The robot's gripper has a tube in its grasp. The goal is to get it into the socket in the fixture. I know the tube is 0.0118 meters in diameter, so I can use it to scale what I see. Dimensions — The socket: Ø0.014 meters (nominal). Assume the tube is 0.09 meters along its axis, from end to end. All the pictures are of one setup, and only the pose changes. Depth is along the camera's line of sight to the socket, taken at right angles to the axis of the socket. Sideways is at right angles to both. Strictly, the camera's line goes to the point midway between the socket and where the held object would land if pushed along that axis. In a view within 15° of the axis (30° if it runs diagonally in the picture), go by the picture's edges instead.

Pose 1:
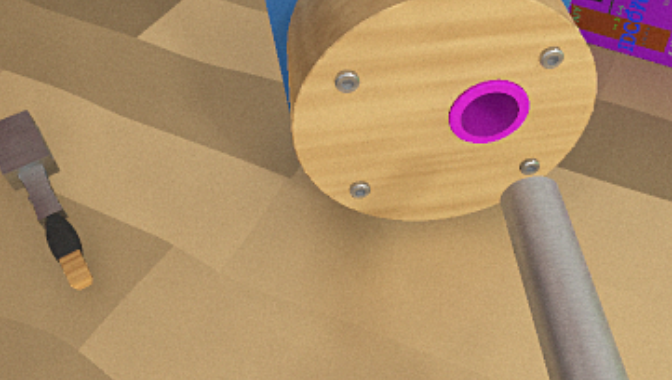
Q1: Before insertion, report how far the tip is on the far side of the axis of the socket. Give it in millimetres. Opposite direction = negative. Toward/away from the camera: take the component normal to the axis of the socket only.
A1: -4
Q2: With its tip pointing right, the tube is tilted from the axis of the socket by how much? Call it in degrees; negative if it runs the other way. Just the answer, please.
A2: 2
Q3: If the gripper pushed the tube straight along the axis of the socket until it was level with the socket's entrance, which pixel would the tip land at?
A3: [492, 100]
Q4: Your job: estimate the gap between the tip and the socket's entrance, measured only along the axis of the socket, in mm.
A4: 29

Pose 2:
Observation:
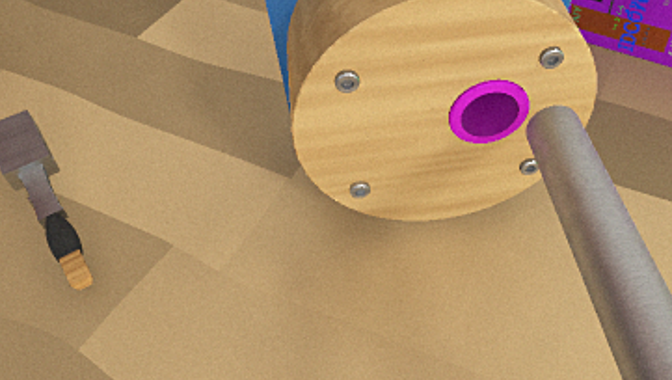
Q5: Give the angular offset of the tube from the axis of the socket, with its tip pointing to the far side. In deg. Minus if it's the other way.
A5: 9
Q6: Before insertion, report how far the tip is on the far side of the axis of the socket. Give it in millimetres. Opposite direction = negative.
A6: 0
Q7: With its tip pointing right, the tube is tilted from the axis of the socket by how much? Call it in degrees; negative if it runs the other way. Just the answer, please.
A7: 0
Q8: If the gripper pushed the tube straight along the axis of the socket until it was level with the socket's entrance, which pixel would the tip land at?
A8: [537, 94]
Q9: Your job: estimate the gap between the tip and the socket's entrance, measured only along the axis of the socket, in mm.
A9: 11

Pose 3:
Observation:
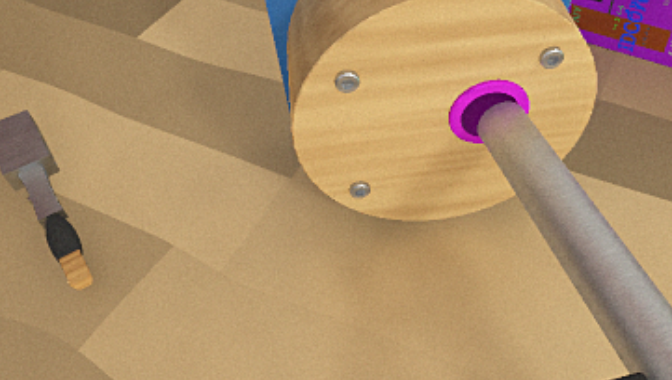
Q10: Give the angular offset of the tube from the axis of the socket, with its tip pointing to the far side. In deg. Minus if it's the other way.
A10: 3
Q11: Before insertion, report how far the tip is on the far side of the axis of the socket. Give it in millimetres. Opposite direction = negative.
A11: 2
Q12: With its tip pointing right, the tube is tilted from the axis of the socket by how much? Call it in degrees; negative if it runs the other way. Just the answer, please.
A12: -10
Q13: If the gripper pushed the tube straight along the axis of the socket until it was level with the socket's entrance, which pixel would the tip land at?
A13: [499, 118]
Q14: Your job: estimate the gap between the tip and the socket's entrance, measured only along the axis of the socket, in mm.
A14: 2

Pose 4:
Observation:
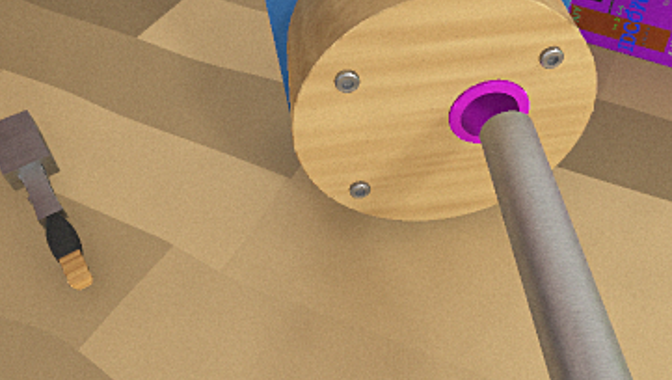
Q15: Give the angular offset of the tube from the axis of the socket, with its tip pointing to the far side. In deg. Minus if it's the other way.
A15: 2
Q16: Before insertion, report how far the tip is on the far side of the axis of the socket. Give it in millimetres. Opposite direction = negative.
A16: -6
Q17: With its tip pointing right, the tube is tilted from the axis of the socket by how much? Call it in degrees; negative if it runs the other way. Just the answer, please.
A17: 2
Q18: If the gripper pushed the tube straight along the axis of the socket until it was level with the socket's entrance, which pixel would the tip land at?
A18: [492, 95]
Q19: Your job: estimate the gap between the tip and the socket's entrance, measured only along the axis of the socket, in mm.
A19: 12

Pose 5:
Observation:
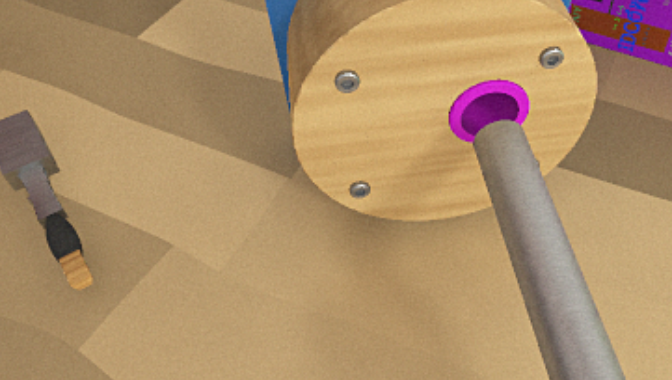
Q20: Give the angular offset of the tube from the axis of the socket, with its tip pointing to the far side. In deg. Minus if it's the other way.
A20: 0
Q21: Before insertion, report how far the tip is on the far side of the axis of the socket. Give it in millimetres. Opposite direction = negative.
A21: 0
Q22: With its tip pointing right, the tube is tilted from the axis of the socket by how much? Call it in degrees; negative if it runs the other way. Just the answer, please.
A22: 0
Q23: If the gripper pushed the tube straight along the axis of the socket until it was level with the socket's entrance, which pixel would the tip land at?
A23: [489, 115]
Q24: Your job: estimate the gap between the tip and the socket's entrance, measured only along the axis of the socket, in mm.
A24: 8

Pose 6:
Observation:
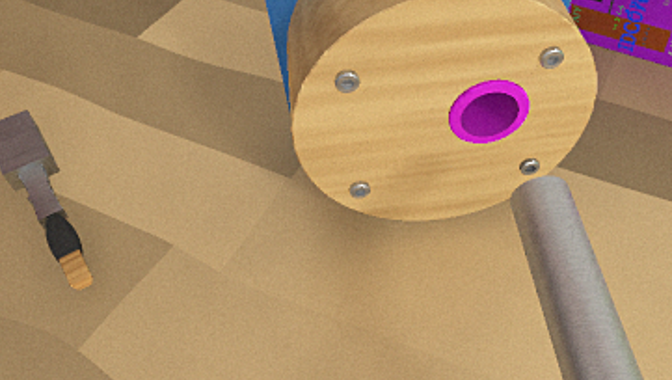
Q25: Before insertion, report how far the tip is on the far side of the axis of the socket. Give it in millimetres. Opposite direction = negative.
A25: -4
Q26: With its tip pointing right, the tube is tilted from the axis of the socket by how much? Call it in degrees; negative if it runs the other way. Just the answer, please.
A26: 2
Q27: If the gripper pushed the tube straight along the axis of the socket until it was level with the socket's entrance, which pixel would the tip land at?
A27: [500, 97]
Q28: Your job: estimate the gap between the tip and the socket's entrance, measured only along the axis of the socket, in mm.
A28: 29

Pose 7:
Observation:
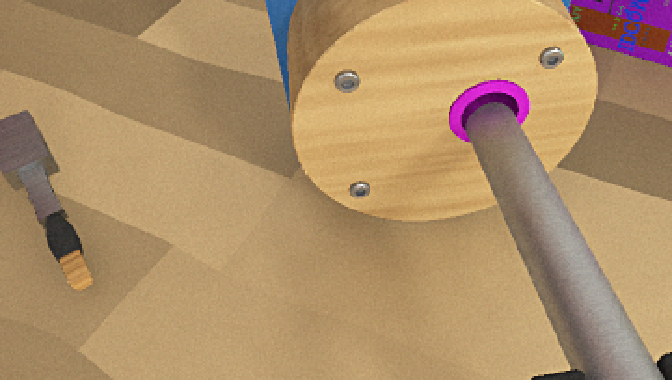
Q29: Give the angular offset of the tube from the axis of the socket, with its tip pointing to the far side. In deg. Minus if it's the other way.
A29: 8
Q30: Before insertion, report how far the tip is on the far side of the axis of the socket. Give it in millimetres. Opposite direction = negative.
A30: 2
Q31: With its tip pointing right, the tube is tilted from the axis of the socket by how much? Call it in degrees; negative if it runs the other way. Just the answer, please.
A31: -4
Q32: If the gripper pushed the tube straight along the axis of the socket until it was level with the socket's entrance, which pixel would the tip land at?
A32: [489, 121]
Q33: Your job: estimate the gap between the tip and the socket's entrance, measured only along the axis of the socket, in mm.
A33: 1

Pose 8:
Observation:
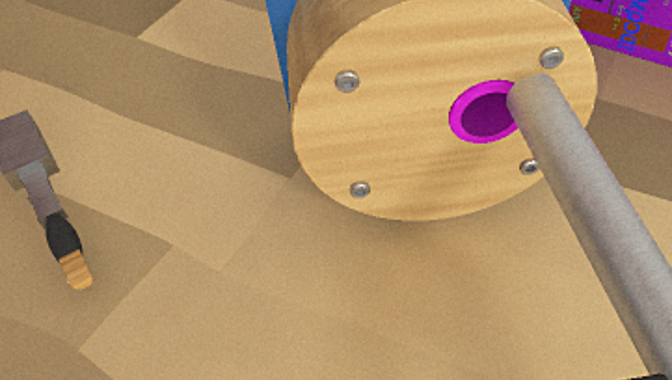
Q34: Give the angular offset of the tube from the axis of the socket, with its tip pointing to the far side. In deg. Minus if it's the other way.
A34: -3
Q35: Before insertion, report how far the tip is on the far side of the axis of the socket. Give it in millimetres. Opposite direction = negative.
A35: -4
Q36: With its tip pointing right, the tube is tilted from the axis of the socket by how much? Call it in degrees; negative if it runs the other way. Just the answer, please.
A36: -5
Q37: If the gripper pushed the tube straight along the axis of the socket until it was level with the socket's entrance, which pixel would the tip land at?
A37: [527, 86]
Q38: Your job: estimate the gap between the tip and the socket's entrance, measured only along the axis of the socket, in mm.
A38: 3
